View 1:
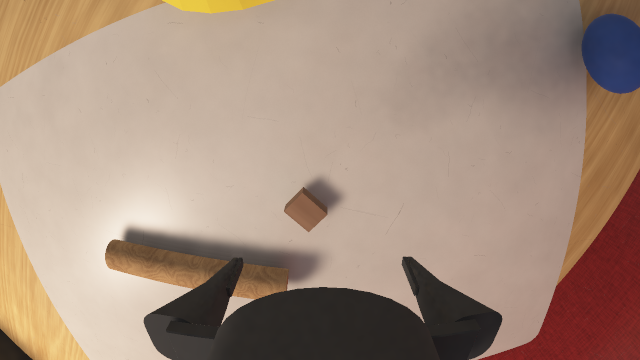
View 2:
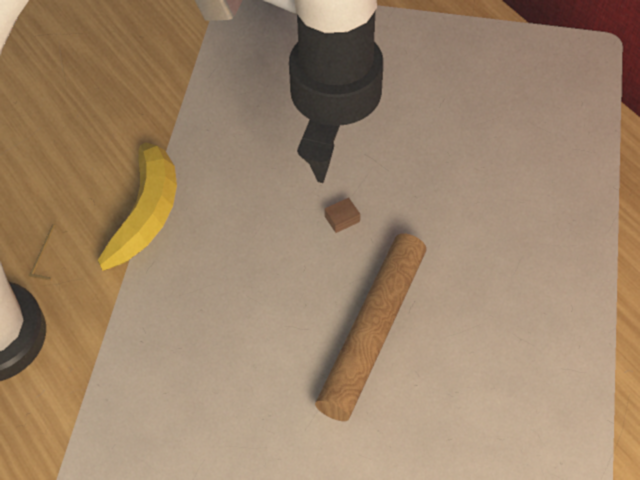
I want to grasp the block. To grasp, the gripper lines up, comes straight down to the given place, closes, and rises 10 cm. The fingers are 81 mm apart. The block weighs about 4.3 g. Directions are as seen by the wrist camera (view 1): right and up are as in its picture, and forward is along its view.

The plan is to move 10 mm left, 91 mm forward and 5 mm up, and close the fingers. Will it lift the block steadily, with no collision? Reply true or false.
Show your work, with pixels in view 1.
Open fingertips: (258, 225) and (359, 225)
Their height above the table: 7 mm
Way in: clear.
The fingers overlap it by 7 mm from their tips.
They meet a corner or a slope.
That's too steep for friction to hold.
Answer: false

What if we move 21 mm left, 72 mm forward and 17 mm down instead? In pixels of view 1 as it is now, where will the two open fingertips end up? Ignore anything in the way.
(240, 256) and (348, 257)

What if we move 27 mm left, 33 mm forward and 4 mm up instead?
(215, 240) and (344, 241)

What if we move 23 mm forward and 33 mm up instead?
(251, 195) and (393, 194)
